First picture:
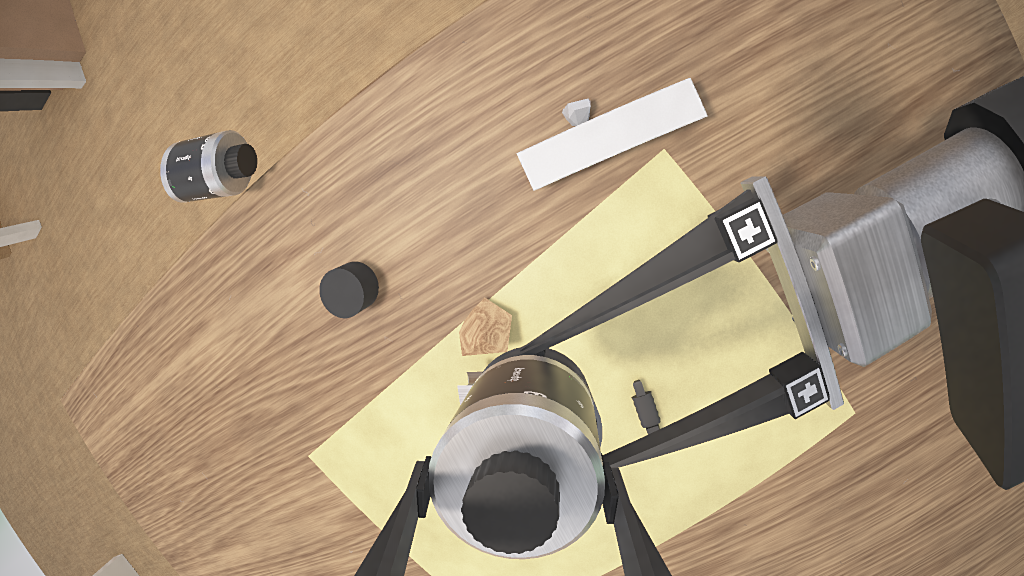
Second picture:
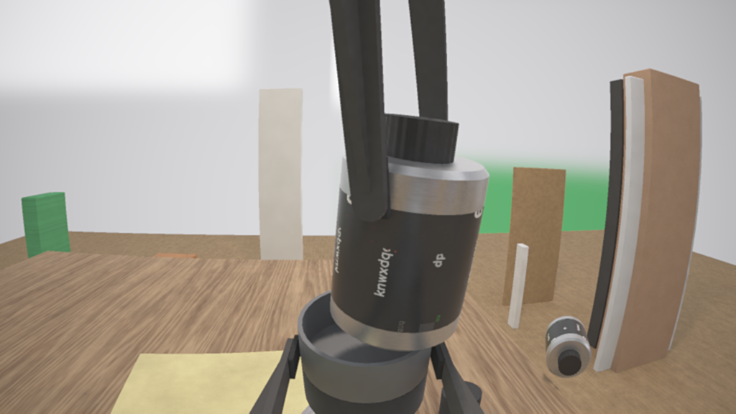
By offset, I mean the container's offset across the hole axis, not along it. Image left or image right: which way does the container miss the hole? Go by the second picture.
Image right
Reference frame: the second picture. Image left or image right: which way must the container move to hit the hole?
Image left
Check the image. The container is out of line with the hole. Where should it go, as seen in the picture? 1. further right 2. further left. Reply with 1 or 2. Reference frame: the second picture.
2
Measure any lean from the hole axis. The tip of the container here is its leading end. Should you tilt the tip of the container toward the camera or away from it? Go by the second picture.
away
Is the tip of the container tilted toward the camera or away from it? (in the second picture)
toward
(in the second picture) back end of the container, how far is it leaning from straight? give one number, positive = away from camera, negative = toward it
+4°
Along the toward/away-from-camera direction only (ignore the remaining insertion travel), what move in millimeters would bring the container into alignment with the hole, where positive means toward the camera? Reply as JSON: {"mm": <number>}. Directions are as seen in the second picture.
{"mm": -2.1}
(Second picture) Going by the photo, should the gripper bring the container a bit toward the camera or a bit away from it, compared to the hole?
A bit away from the camera, 2.1 mm.
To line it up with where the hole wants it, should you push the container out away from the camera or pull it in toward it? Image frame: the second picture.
Push out
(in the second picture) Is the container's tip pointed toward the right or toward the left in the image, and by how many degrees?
Toward the left, 5°
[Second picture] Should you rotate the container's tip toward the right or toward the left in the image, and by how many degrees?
Toward the right, 5°
